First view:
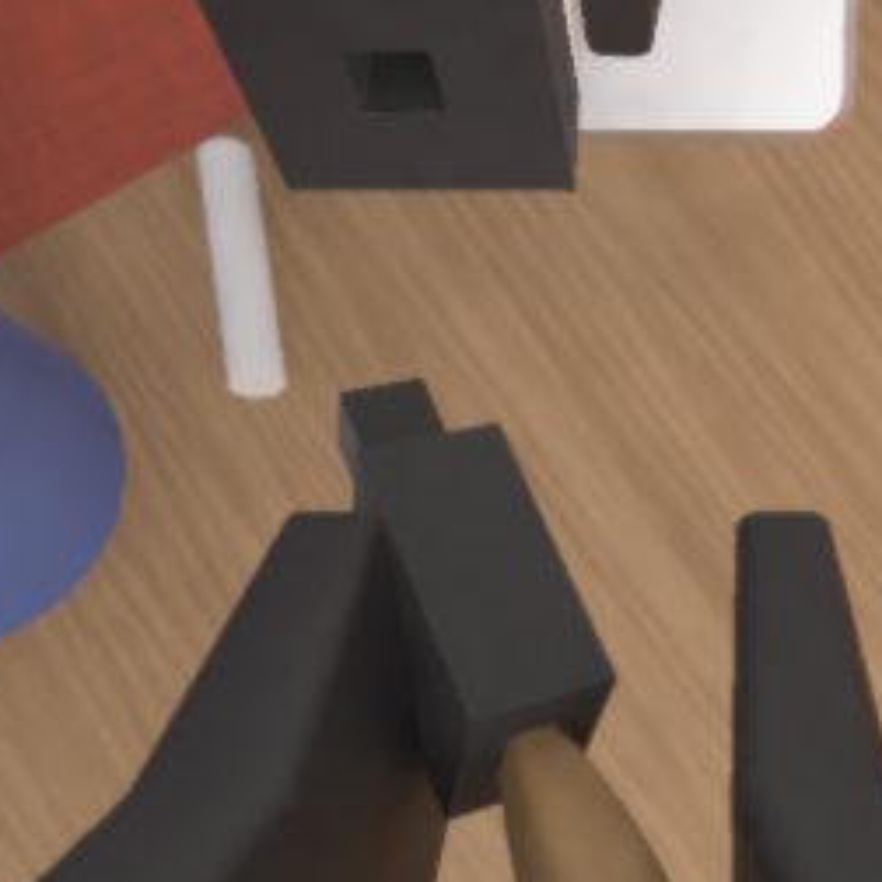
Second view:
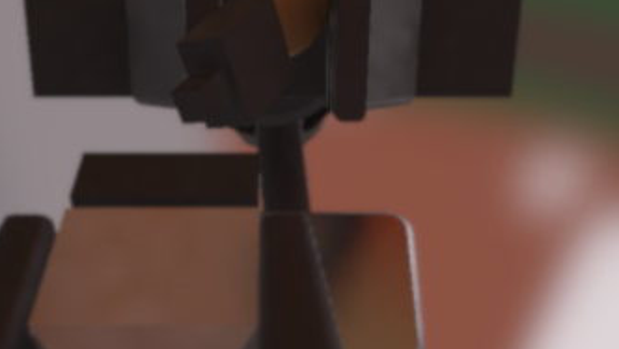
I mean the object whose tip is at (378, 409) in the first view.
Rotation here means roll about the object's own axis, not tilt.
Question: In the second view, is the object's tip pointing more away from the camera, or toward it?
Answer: Toward
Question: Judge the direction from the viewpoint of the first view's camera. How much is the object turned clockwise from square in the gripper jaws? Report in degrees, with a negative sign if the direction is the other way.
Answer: 18.3
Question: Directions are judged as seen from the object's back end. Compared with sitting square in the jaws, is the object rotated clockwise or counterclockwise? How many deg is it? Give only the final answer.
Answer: 18.3° clockwise
